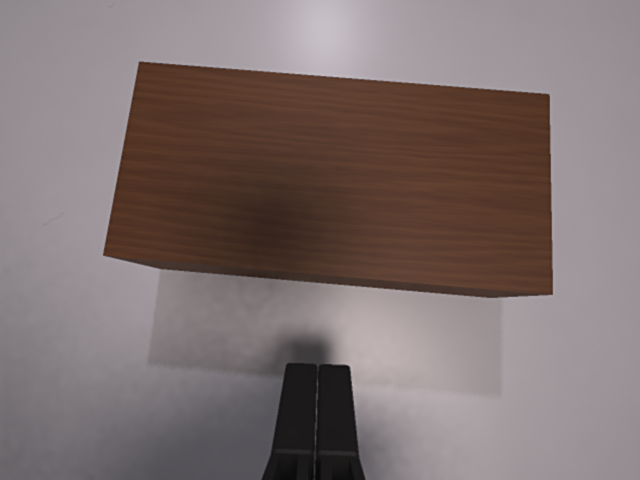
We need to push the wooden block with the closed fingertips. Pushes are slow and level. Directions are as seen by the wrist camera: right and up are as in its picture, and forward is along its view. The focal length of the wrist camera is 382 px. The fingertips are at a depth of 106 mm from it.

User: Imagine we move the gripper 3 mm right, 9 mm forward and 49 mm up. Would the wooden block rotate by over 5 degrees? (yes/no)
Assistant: no

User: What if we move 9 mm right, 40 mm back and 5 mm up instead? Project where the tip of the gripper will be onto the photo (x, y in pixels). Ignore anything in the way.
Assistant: [370, 444]

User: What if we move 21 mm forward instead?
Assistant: [317, 363]

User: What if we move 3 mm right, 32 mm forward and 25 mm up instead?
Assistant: [326, 284]
